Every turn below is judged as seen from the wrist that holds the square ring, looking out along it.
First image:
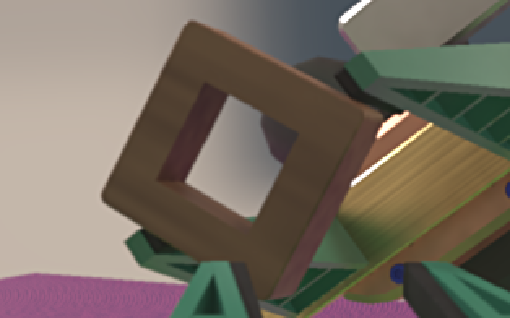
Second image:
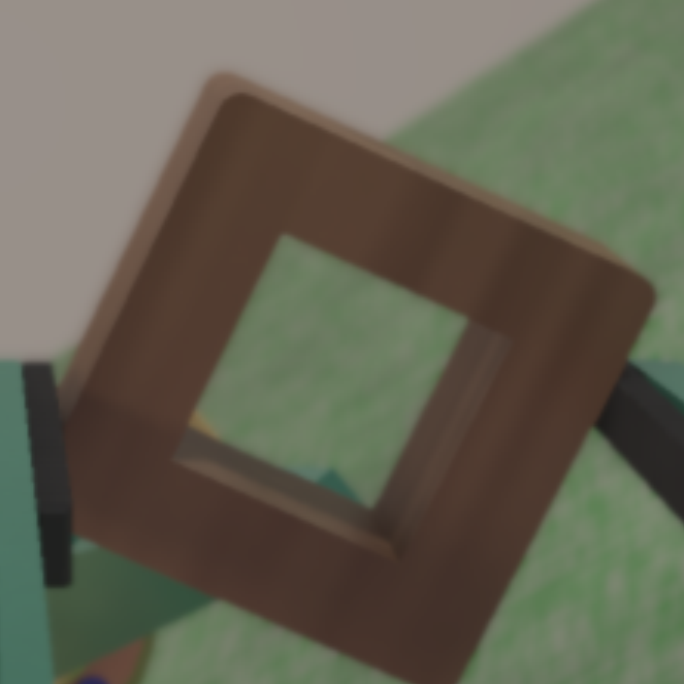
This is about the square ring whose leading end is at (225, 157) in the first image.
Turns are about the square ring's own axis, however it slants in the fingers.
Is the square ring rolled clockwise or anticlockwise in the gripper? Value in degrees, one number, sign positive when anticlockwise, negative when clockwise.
-25
